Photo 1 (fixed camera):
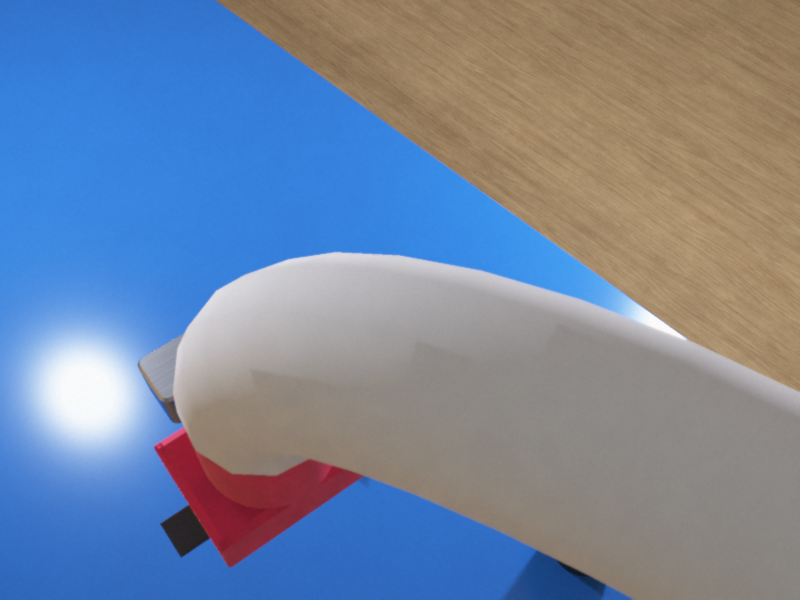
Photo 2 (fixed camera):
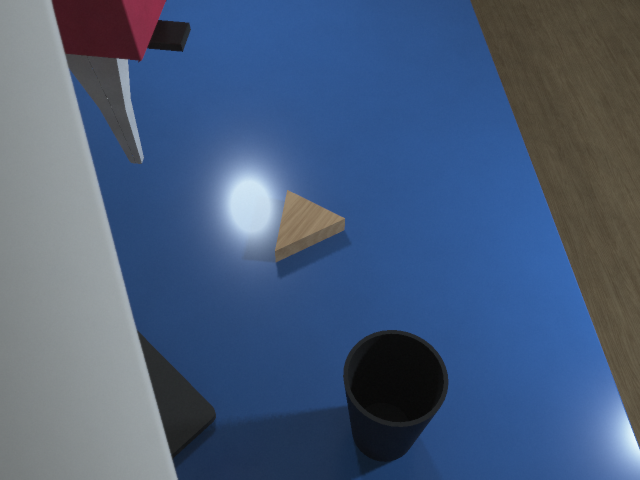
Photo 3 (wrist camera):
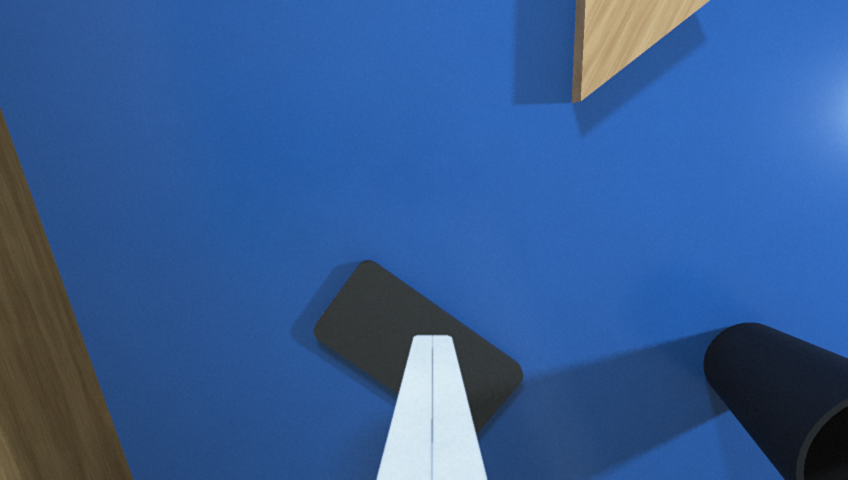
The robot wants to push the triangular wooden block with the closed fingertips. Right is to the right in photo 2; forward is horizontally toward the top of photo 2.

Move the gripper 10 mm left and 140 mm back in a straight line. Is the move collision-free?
Yes
